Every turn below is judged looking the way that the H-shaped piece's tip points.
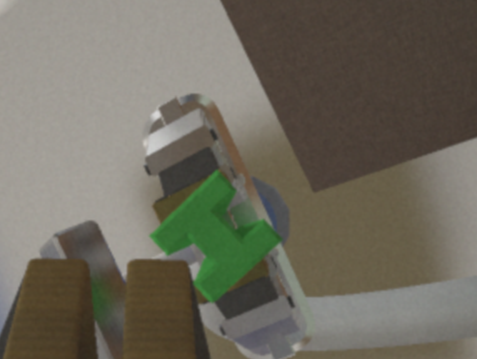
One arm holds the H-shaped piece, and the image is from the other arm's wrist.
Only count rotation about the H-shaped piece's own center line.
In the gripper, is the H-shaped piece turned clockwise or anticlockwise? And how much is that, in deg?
Clockwise, 18.0 degrees
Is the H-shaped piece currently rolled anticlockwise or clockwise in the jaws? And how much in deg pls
Clockwise, 18.0 degrees
